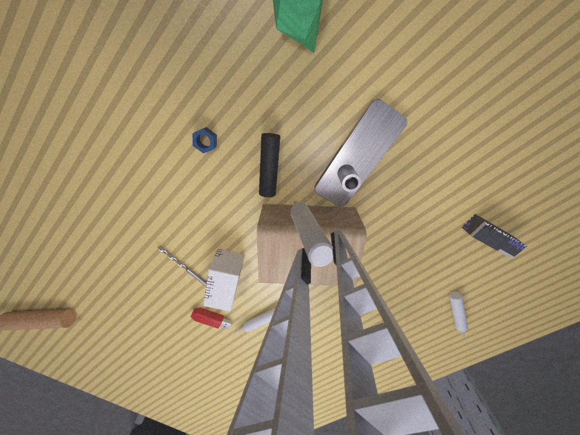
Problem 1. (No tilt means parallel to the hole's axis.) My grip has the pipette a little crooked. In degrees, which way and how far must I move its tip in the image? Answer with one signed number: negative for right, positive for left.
-11°
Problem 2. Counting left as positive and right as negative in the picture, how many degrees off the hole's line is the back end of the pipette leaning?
-11°
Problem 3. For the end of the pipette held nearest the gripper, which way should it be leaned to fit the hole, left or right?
left
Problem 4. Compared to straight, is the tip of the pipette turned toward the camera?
No
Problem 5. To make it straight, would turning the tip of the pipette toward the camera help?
Yes
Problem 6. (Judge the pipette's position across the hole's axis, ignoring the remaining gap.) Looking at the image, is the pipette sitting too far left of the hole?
Yes
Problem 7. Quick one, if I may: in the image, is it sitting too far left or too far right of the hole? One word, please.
left
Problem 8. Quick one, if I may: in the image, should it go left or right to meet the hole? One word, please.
right
